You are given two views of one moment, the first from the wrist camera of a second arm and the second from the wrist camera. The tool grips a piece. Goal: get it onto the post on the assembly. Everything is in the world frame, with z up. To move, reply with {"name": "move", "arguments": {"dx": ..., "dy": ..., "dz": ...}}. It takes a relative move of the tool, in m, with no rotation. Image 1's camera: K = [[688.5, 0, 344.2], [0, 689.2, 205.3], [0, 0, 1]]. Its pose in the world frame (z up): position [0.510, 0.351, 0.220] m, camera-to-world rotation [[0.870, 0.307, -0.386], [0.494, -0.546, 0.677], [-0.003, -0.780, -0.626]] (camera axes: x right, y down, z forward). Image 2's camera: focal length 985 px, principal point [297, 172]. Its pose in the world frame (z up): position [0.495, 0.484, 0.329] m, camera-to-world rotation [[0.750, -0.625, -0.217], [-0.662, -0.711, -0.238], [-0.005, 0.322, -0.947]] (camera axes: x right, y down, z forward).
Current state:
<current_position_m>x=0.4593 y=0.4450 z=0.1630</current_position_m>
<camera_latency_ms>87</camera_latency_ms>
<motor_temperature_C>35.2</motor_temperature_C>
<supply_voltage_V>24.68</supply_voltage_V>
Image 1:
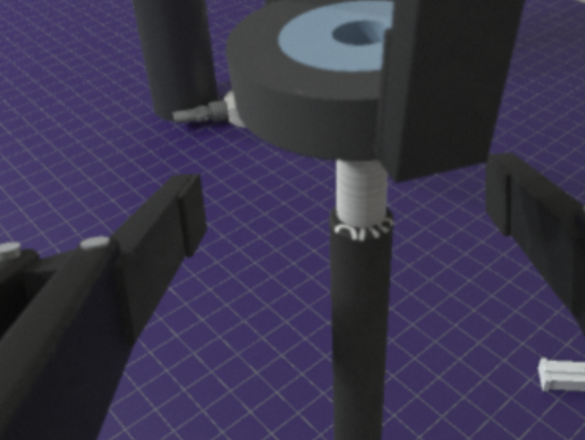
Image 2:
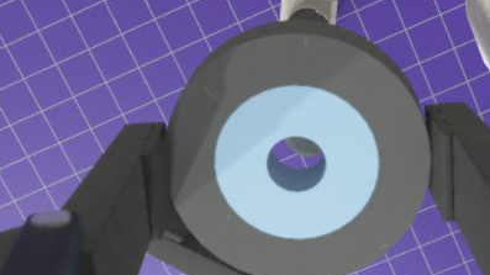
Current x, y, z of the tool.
x=0.4593 y=0.4450 z=0.1630

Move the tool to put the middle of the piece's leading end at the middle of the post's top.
{"name": "move", "arguments": {"dx": 0.0007, "dy": -0.0020, "dz": -0.0085}}
